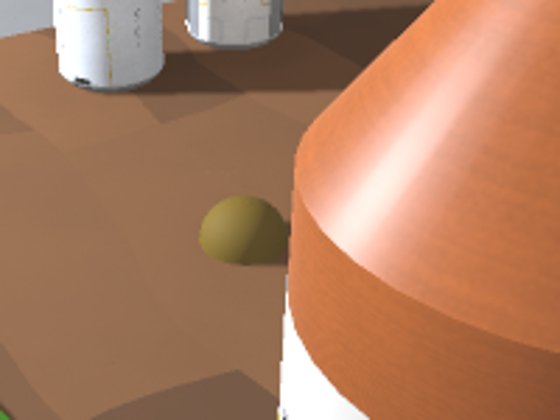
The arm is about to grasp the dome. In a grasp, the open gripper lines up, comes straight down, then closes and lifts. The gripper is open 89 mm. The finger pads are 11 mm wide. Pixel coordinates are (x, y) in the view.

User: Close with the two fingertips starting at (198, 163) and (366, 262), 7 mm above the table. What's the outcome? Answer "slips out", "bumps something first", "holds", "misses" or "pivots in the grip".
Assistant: slips out
